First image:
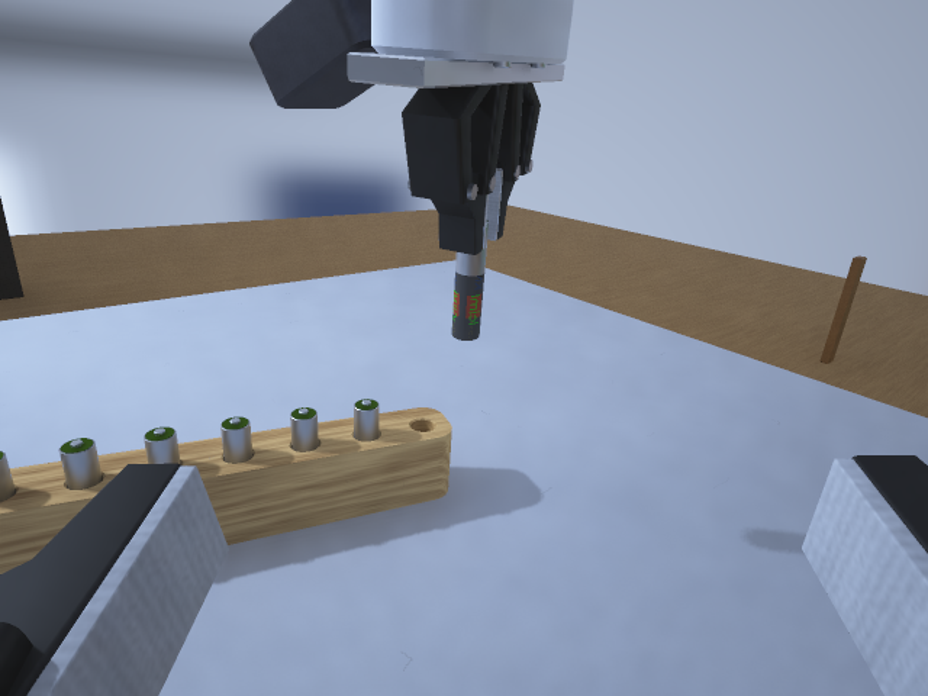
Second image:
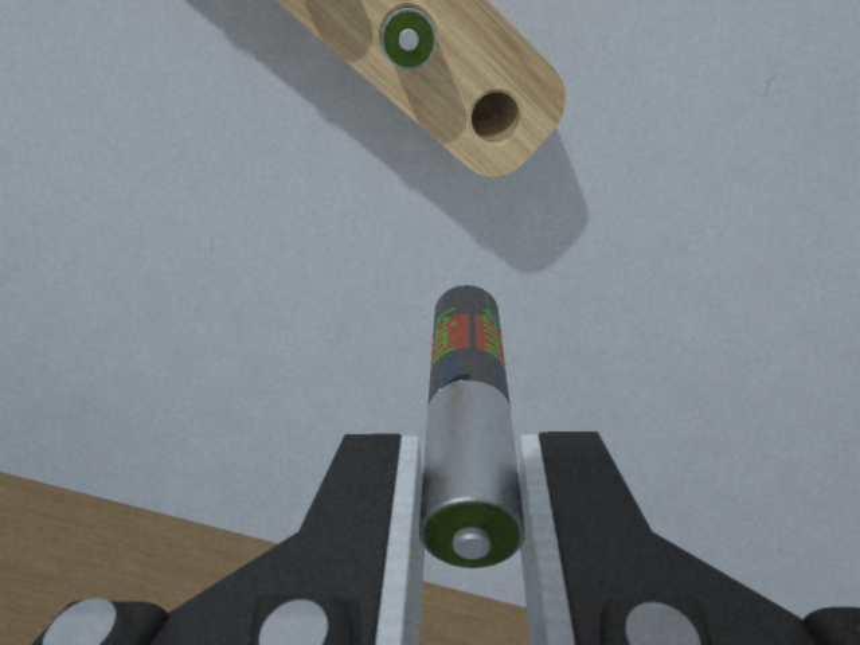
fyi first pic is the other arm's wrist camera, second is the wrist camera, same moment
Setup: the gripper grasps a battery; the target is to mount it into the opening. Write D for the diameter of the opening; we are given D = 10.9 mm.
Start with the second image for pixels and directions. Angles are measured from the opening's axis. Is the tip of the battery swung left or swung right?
It's swung right.
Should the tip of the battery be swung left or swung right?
It should be swung left.
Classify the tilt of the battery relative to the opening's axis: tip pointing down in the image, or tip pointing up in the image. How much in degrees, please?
2.4° up
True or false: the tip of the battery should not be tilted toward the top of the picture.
True
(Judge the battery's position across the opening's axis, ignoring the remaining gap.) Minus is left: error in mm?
-10.8 mm
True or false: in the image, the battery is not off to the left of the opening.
False
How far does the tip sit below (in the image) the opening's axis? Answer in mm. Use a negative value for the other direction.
22.4
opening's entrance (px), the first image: x=423, y=424
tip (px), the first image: x=465, y=335
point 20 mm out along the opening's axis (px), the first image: x=424, y=383
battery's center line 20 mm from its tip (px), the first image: x=469, y=285
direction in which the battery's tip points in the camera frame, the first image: [-0.06, 0.89, 0.46]
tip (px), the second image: x=466, y=312
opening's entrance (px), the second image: x=495, y=118
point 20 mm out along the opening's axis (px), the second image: x=510, y=135
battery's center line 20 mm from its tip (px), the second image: x=468, y=387
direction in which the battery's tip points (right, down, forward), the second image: [0.04, -0.52, 0.85]
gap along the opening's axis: 50.4 mm
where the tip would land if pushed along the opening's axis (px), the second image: x=446, y=215
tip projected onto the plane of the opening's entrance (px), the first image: x=457, y=450
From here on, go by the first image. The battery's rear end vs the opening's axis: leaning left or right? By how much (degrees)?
0.0°
